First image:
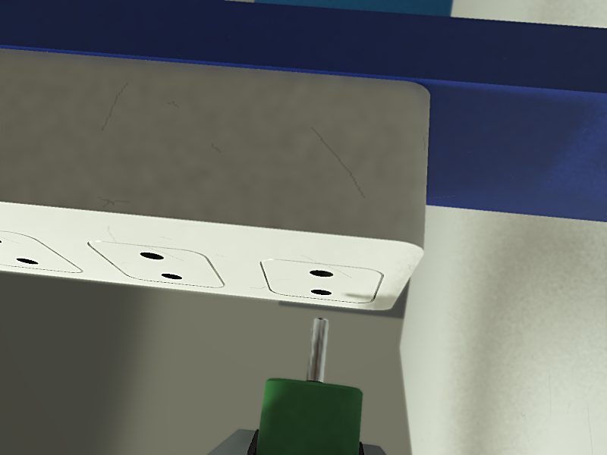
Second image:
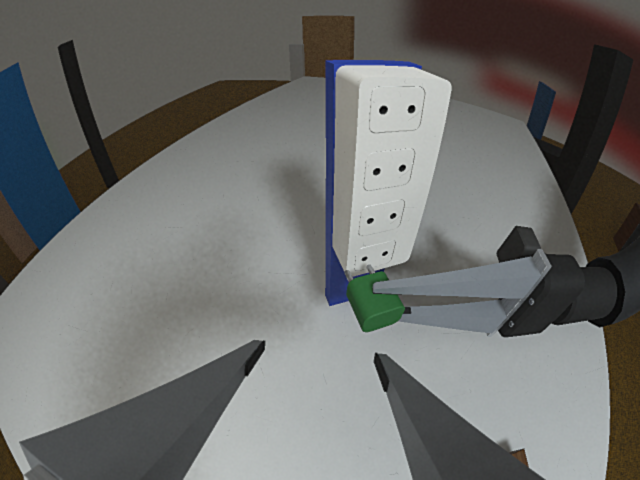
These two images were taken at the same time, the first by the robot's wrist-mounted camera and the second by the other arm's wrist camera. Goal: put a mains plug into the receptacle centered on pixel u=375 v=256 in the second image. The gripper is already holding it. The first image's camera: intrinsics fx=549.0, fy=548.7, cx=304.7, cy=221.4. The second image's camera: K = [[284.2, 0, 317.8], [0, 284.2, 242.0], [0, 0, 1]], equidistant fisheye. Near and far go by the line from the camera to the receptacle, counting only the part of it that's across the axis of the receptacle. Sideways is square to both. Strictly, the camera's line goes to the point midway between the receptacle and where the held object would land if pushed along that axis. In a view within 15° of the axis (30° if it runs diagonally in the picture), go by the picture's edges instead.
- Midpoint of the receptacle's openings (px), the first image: [321, 283]
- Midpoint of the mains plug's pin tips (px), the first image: [320, 325]
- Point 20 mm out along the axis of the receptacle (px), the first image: [312, 364]
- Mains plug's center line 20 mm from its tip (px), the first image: [312, 400]
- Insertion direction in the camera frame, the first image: [0.11, -0.93, 0.35]
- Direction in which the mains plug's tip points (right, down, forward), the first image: [0.11, -0.93, 0.35]
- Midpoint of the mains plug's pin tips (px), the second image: [357, 268]
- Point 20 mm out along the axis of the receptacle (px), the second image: [385, 274]
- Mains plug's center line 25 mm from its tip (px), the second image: [370, 292]
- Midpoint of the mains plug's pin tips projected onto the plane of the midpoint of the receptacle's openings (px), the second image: [354, 261]
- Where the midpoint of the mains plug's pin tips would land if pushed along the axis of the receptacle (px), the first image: [323, 300]
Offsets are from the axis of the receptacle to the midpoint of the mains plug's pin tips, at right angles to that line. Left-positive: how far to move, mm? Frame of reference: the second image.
-17.1 mm
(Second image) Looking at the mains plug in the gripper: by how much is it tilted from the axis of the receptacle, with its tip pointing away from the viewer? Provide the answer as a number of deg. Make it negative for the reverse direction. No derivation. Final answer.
0
